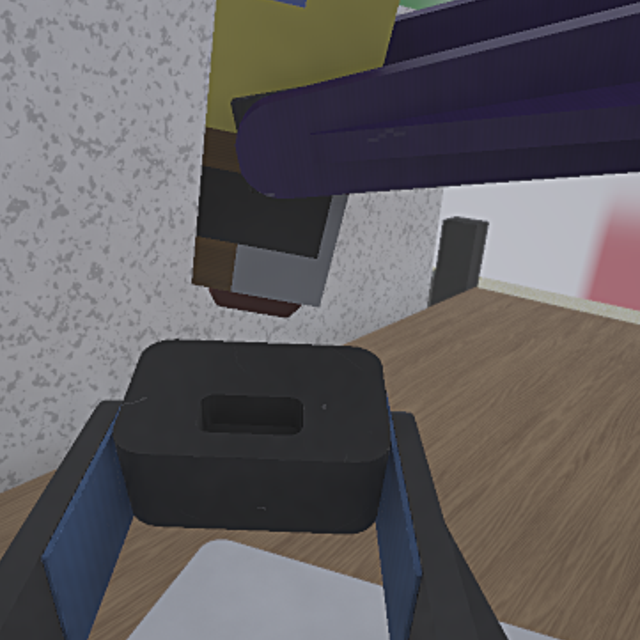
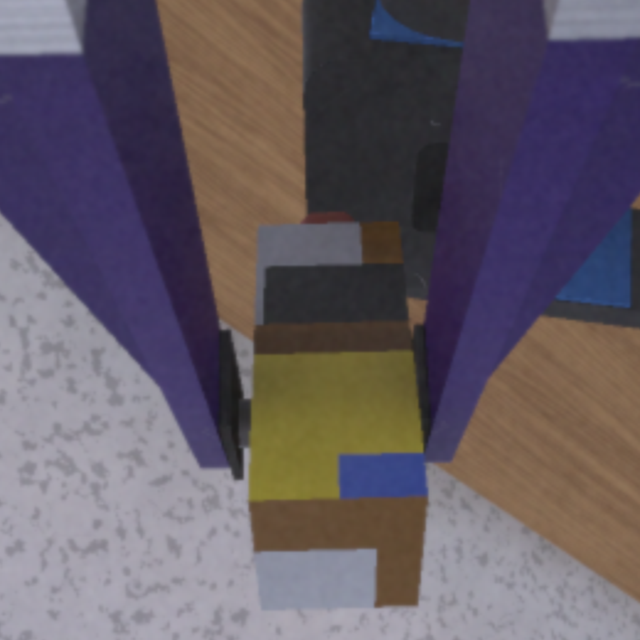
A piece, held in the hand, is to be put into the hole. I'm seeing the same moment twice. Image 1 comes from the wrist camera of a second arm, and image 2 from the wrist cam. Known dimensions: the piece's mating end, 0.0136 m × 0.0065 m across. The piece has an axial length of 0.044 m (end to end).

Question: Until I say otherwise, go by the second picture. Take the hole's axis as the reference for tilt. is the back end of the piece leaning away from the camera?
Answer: no

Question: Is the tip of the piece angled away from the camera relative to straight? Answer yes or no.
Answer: yes

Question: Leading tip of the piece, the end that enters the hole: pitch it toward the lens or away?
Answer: Toward the lens

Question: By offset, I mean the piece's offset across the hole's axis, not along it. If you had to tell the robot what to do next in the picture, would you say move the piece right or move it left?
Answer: I'd say move it right.

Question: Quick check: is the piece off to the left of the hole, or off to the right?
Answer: It's off to the left.
